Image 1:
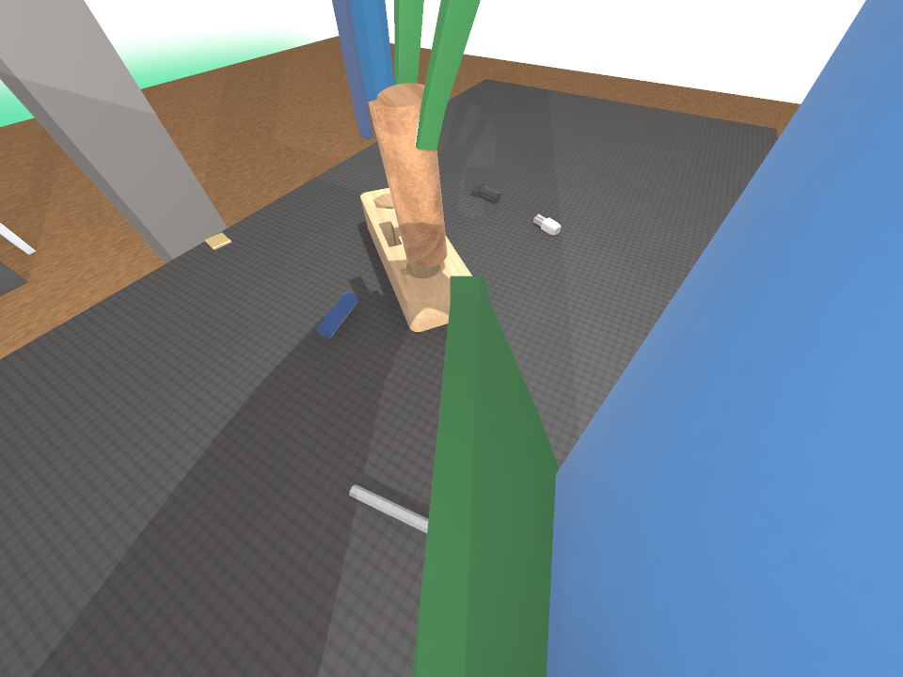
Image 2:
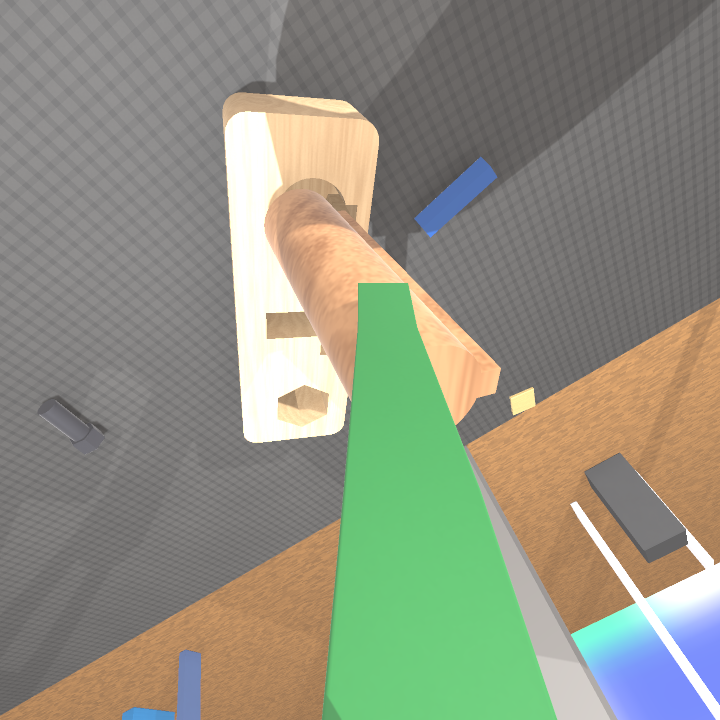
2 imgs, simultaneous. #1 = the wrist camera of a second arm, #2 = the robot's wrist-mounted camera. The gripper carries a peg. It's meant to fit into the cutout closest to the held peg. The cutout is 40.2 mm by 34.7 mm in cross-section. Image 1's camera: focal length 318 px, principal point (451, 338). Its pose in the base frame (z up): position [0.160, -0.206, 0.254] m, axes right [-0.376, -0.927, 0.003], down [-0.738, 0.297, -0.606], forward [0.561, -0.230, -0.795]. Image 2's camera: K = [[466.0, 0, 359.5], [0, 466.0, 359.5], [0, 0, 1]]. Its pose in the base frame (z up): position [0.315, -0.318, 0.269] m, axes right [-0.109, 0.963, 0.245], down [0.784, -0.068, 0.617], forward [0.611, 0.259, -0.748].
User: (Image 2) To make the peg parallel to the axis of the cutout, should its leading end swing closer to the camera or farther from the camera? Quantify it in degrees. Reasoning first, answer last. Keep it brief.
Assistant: If it were straight, the peg would be seen about 24° from end-on
It's seen about 24° from end-on
Its back end leans 24 - 24 = 0°
Answer: 0 deg
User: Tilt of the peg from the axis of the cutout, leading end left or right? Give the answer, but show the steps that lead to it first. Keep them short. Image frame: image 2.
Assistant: Leading end at (300, 225)
50 mm back along its center line: (331, 269)
If it were straight, that would be at (318, 276)
The difference has a component of 13.8 px right
At about 2.52 px/mm, that's 13.8 / 2.52 = 5.5 mm
Its back end leans asin(5.5 / 50) = 6° that way, so its leading end points left
Answer: Left
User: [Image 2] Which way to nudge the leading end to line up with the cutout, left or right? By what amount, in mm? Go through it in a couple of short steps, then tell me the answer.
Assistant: Leading end at (300, 225), cutout at (312, 213)
Gap along the axis ≈ 12.2 mm
Pushed straight in, it lands at (296, 215)
Its miss has a component of 15.6 px left
Scale that way ≈ 2.0 px/mm
Offset = 15.6 / 2.0 = 7.8 mm
Answer: Right, 7.8 mm
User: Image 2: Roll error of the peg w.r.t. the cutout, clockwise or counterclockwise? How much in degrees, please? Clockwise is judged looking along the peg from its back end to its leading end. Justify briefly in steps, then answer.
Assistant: Across its leading end, its midline runs from (258, 231) to (339, 220)
Matched to the cutout, that would run from (258, 226) to (339, 224)
So it's rolled about 6° counterclockwise
Answer: Counterclockwise, 6 deg
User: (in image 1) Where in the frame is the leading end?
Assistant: (429, 254)
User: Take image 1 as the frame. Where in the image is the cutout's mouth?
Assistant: (423, 266)
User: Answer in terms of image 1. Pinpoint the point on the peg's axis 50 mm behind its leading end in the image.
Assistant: (422, 209)
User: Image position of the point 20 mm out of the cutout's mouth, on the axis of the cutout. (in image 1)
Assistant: (422, 250)
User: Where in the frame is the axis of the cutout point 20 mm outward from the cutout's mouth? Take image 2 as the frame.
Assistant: (319, 229)
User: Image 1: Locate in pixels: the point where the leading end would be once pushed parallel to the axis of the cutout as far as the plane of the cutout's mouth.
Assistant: (430, 264)
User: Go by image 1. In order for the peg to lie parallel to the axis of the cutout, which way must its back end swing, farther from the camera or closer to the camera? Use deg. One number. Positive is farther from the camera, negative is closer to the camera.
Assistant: +5
